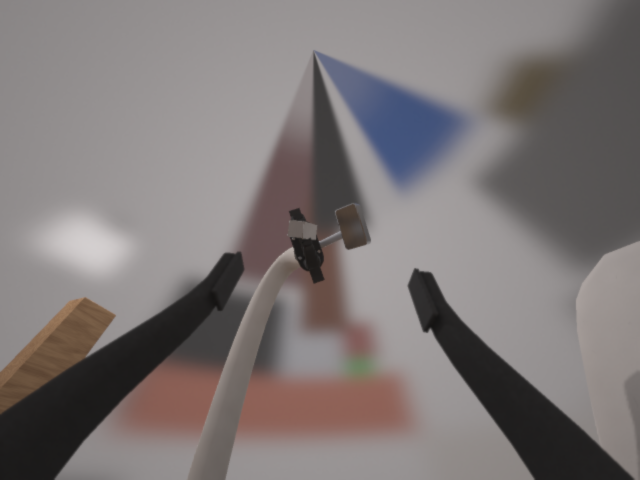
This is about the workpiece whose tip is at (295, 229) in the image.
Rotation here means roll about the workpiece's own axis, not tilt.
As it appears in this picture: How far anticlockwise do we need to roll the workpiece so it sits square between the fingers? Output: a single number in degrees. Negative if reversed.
28

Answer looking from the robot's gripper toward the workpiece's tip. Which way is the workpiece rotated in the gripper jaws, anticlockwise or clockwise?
Anticlockwise

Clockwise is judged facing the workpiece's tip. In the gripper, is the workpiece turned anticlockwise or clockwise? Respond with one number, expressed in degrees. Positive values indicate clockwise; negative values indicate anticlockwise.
28

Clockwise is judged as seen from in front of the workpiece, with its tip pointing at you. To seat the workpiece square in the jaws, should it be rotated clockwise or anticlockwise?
Anticlockwise
